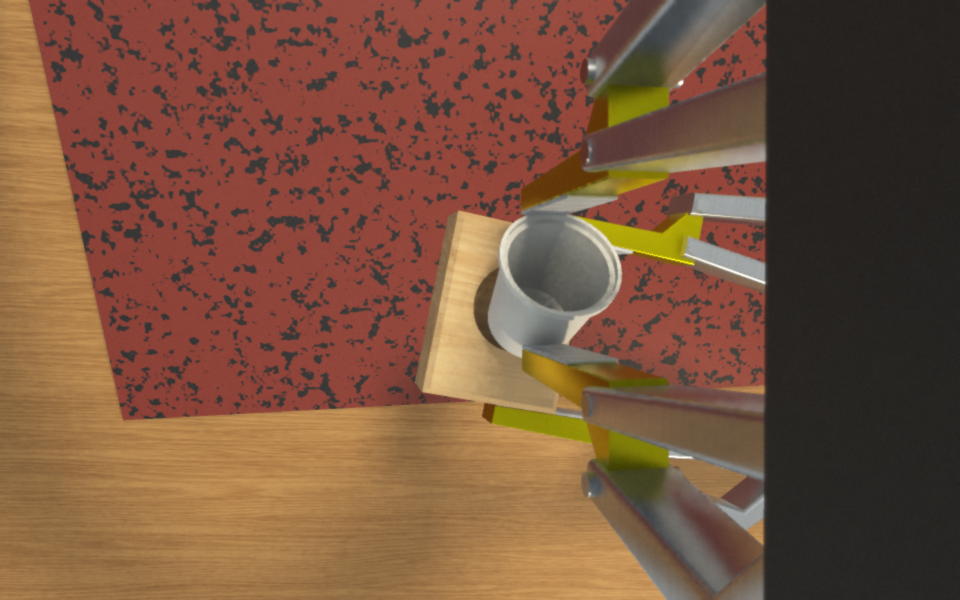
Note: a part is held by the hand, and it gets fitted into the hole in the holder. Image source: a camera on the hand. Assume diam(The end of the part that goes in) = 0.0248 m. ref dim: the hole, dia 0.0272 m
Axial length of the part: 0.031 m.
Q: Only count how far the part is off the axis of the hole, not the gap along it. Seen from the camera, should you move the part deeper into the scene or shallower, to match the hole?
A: Shallower
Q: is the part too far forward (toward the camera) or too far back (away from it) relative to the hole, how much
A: too far back, 2.0 mm
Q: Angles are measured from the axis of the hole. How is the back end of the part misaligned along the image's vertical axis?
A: Tilted up
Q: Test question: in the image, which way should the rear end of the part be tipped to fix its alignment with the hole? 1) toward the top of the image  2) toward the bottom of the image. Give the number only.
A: 2
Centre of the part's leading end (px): (529, 321)
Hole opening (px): (516, 307)
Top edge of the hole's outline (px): (524, 264)
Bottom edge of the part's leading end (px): (527, 359)
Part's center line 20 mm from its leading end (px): (548, 285)
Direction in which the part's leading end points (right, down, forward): [-0.21, 0.52, 0.83]
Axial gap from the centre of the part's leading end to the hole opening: 9.1 mm
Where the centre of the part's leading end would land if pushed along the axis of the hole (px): (520, 320)
